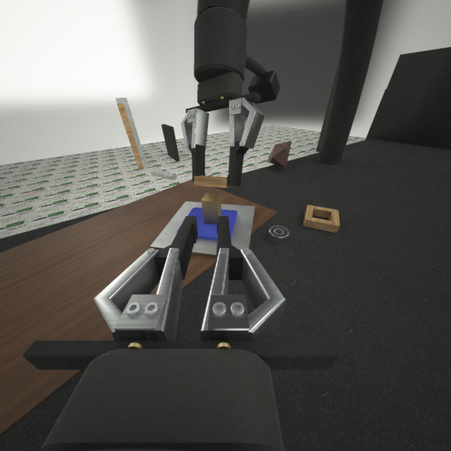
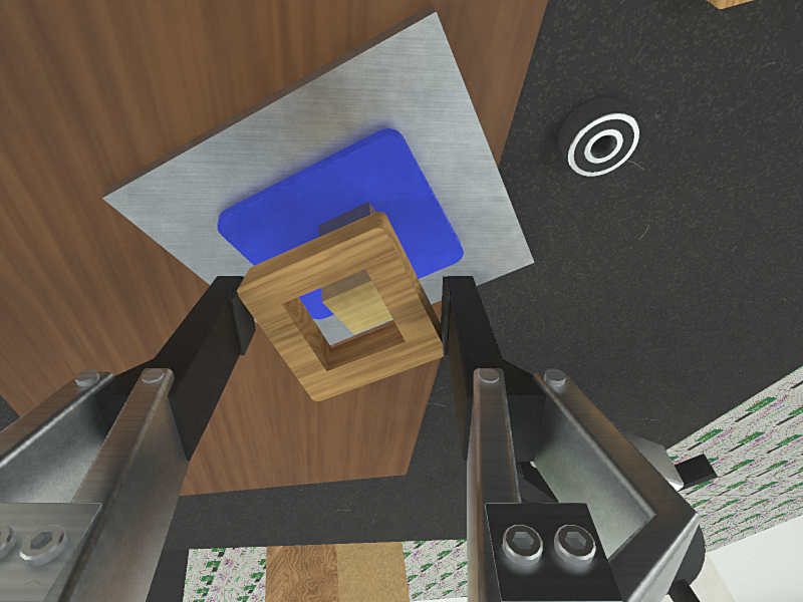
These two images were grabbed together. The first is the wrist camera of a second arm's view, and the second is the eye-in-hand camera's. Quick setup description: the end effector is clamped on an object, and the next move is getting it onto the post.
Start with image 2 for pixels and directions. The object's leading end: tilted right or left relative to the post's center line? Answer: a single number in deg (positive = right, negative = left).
7.3
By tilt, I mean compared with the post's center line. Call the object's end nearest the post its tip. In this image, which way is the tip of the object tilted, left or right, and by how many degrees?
Right, 7.3 degrees
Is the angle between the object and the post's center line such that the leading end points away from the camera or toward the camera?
away
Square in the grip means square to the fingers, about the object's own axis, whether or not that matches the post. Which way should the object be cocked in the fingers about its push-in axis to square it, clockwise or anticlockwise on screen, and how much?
clockwise, 24.6°
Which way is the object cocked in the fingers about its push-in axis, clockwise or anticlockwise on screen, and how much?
anticlockwise, 24.6°
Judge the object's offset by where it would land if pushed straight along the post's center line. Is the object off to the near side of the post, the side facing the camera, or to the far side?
near
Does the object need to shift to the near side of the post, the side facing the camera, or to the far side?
far
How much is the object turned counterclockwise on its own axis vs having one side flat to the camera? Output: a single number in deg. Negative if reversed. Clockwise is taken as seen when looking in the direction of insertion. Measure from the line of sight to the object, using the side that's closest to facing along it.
36.0
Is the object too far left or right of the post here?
left
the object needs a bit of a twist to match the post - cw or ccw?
ccw
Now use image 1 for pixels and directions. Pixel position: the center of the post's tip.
(211, 197)
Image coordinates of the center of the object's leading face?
(214, 185)
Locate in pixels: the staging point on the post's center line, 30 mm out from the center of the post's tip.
(209, 178)
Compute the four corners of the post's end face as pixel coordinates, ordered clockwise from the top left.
(205, 193), (220, 194), (216, 201), (201, 200)
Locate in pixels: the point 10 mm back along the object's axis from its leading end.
(214, 179)
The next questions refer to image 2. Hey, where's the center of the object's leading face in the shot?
(348, 301)
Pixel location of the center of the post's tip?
(366, 307)
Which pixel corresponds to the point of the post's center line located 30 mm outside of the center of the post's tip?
(374, 374)
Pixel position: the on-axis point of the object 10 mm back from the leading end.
(346, 317)
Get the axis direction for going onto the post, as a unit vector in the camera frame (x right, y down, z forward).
[-0.14, -0.75, 0.65]
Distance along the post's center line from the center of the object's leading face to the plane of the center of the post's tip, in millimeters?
10.8 mm
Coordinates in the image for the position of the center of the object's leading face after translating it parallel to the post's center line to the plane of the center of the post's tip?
(346, 278)
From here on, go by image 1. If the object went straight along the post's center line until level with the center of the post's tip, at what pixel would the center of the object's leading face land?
(215, 192)
